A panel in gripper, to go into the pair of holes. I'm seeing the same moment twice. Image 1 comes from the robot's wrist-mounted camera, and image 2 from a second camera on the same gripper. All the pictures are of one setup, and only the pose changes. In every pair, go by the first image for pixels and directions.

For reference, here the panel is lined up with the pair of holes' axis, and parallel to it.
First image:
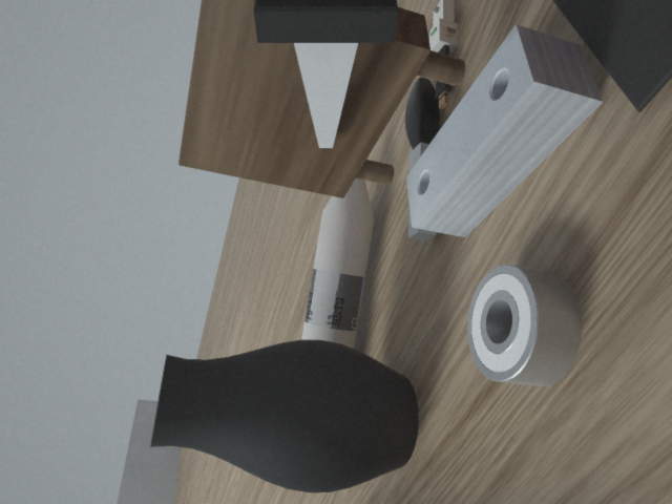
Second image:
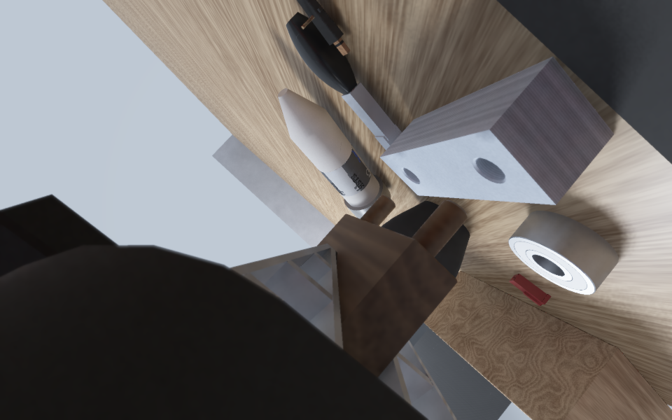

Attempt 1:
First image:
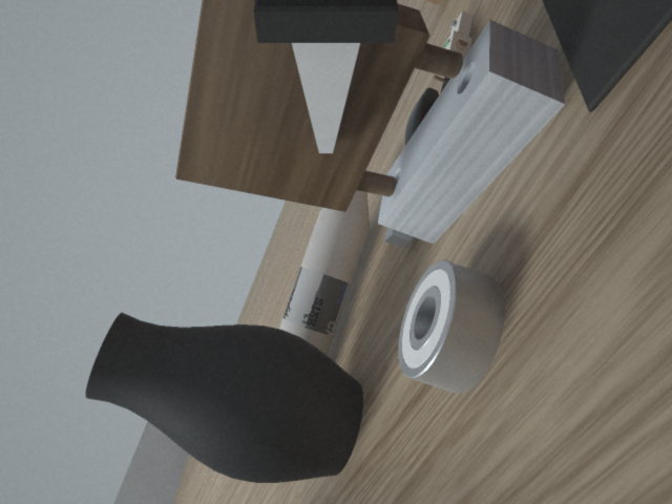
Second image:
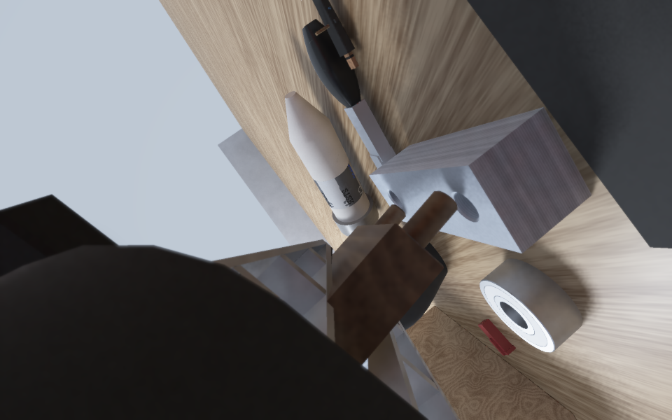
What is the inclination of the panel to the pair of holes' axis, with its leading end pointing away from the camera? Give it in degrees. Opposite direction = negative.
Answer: 8.9

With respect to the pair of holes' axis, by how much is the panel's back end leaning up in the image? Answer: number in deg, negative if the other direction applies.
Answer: -7.3

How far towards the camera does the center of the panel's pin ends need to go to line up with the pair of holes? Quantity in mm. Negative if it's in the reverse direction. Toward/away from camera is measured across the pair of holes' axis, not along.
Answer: 0.0
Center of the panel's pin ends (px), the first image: [421, 132]

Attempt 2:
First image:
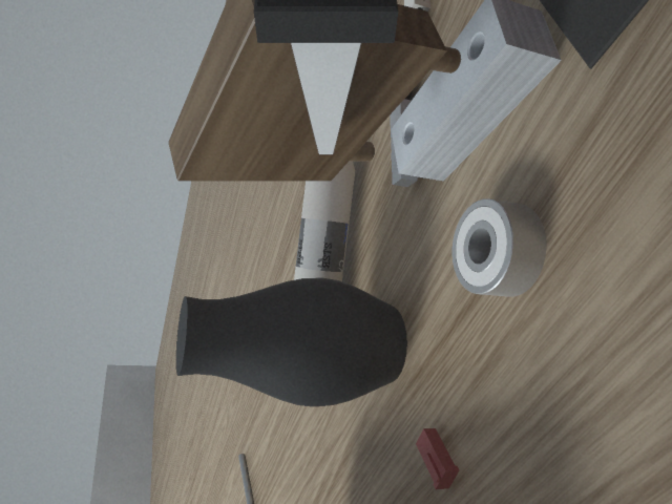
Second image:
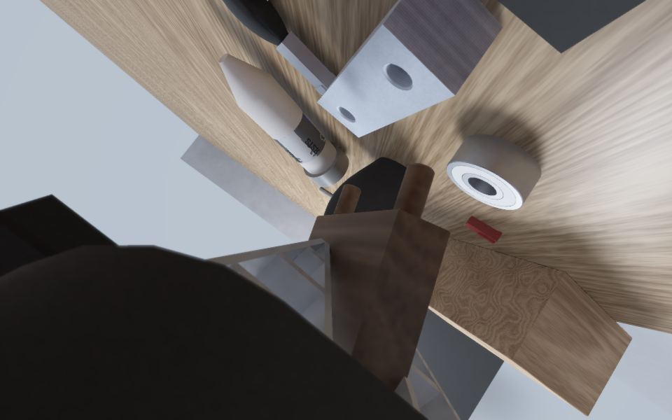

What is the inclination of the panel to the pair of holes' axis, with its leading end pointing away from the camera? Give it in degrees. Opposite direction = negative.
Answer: 15.5

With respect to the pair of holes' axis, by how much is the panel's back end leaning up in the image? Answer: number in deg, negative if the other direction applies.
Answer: -4.4

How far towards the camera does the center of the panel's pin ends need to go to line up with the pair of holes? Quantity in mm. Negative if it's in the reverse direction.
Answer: -17.0
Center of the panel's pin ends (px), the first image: [407, 110]

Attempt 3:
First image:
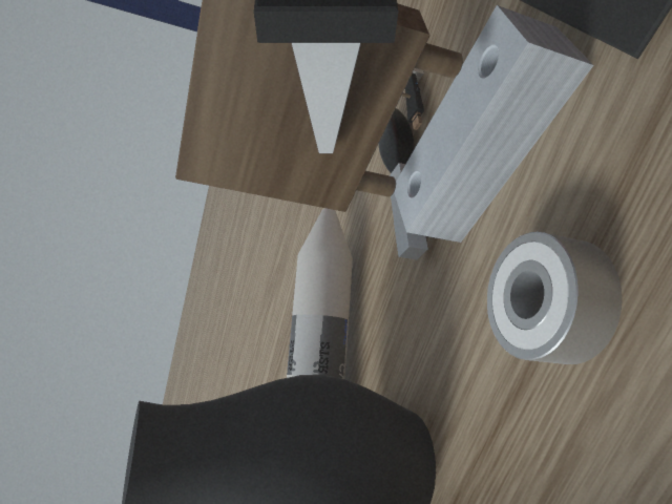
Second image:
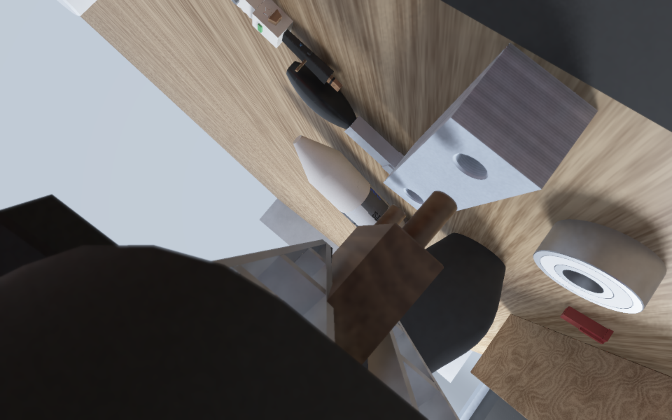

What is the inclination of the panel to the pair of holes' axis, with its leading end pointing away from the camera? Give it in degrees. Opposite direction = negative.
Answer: -3.6

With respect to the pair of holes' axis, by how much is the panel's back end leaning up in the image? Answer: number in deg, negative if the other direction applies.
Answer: -0.7

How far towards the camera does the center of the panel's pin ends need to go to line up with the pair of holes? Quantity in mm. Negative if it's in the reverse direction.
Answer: 1.4
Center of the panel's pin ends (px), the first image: [421, 132]

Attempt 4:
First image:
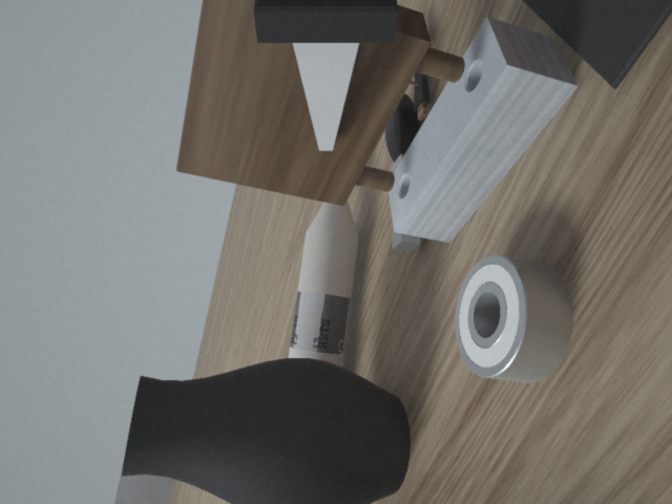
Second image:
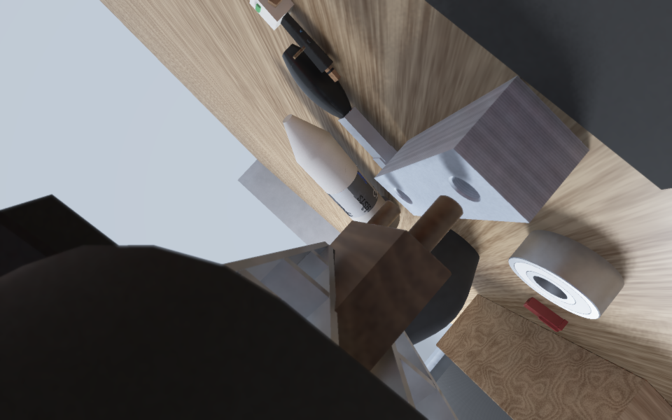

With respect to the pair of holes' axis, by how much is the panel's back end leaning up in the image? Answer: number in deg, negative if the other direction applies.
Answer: 0.6

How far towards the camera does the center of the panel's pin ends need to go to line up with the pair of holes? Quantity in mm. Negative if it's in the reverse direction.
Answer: -0.1
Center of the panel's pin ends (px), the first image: [421, 132]
